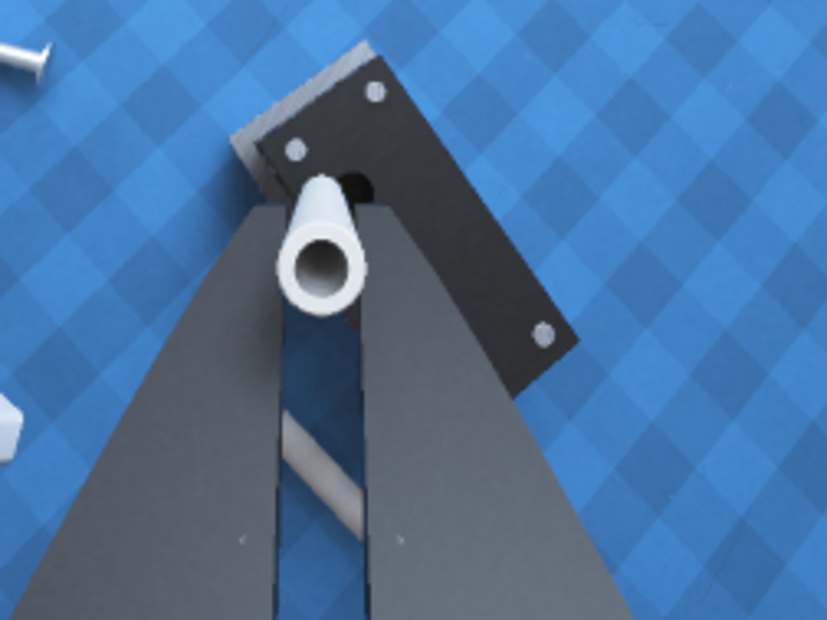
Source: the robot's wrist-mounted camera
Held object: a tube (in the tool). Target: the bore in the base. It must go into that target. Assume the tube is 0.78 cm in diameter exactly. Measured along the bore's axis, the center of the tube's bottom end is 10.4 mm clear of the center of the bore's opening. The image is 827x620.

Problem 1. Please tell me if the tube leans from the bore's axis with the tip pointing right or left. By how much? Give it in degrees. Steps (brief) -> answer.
Tip at (321, 198)
50 mm back along its center line: (321, 220)
If it were straight, that would be at (356, 218)
The difference has a component of 34.4 px left
At about 7.24 px/mm, that's 34.4 / 7.24 = 4.8 mm
Its back end leans asin(4.8 / 50) = 6° that way, so its tip points right
Final answer: Right, 6 deg
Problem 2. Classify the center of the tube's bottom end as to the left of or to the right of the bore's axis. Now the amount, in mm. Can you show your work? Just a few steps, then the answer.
Tip at (321, 198), bore at (353, 194)
Gap along the axis ≈ 10.4 mm
Pushed straight in, it lands at (316, 194)
Its miss has a component of 36.5 px left
Scale that way ≈ 5.08 px/mm
Offset = 36.5 / 5.08 = 7.2 mm
Final answer: Left, 7.2 mm
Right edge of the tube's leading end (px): (342, 198)
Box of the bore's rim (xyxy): [331, 171, 374, 217]
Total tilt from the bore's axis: 5 deg
